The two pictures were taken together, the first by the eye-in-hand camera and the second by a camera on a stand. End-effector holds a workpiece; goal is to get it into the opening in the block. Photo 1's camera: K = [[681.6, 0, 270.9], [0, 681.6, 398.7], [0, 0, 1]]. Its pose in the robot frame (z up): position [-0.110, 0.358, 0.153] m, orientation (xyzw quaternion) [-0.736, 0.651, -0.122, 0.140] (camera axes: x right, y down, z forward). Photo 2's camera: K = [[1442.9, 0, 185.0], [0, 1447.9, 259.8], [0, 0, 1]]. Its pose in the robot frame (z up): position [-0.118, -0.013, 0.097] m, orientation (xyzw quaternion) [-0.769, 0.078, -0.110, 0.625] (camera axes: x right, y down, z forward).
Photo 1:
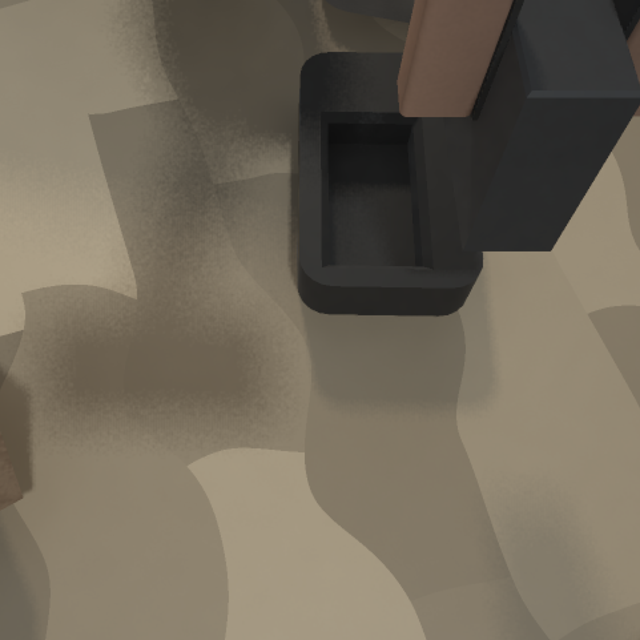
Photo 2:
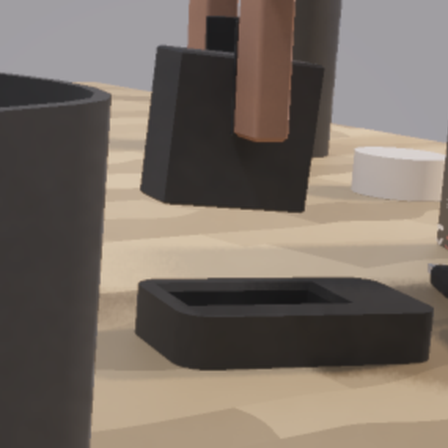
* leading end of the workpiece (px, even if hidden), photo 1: (492, 176)
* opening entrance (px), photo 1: (374, 186)
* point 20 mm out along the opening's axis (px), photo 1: (386, 127)
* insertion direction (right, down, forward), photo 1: [0.00, 0.36, 0.93]
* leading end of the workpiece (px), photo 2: (221, 203)
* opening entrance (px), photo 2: (253, 292)
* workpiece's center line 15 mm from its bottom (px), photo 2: (229, 143)
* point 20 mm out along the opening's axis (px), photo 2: (259, 219)
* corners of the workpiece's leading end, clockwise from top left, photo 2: (142, 193), (274, 202), (300, 213), (165, 204)
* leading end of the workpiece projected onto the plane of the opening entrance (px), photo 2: (213, 311)
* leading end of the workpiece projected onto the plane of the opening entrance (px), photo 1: (457, 253)

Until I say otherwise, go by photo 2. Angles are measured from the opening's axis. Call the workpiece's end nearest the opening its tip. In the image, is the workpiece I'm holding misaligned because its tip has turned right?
No

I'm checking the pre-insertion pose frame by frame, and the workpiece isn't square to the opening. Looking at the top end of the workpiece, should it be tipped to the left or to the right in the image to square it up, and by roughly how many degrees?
To the left, about 3°

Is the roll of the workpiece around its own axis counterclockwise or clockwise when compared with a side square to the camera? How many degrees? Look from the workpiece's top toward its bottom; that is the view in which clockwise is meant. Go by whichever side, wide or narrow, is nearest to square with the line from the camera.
counterclockwise, 25°

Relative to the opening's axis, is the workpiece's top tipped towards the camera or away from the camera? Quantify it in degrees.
away, 1°

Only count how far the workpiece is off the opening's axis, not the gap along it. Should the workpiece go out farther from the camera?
Yes

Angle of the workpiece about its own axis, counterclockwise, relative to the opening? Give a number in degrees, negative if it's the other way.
+1
